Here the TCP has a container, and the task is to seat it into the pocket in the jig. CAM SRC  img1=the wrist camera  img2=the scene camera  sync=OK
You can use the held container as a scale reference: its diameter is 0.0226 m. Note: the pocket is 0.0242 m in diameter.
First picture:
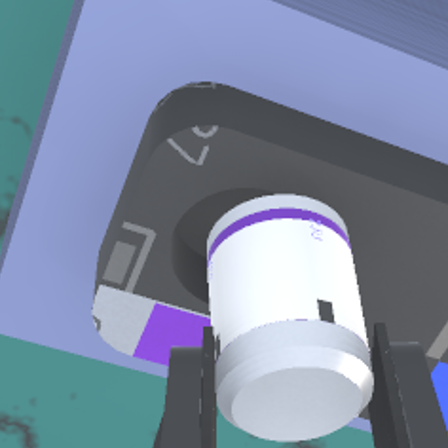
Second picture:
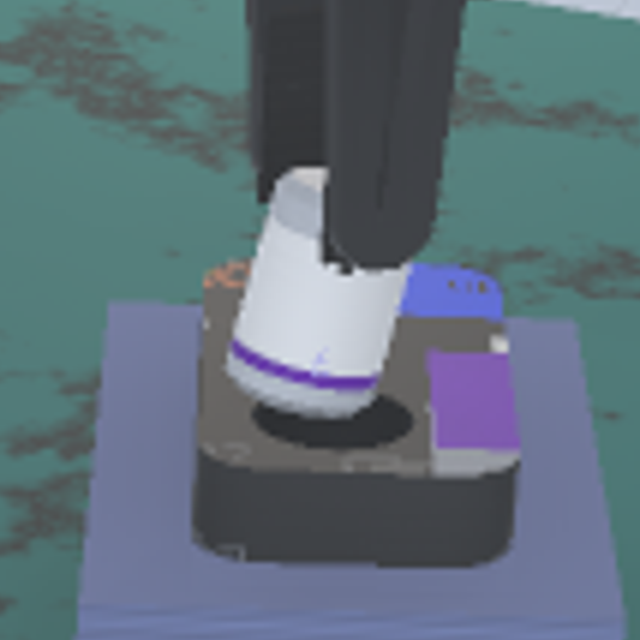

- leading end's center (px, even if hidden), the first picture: (276, 237)
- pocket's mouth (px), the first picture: (243, 251)
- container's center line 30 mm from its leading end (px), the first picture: (295, 390)
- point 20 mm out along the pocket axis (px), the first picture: (249, 328)
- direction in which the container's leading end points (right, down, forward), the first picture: [-0.08, -0.80, 0.59]
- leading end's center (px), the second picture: (295, 394)
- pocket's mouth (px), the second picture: (333, 417)
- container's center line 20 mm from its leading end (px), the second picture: (331, 268)
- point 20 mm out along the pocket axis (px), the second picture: (344, 292)
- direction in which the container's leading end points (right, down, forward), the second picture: [-0.28, 0.96, 0.05]
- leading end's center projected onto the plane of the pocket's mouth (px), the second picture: (294, 407)
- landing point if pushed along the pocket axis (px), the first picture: (275, 229)
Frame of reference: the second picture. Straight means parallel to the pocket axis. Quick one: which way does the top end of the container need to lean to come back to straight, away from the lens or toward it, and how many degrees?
Toward the lens, 6°
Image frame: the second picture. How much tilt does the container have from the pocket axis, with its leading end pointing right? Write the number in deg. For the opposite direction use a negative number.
-11
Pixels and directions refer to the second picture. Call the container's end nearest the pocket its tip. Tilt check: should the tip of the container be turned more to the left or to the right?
right
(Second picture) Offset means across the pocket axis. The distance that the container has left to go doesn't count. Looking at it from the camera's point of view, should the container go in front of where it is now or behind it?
front
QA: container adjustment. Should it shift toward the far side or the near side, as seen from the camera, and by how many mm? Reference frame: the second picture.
Near side, 3 mm
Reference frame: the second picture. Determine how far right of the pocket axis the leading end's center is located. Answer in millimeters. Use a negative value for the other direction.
-6
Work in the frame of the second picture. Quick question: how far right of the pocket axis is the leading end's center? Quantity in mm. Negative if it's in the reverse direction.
-6
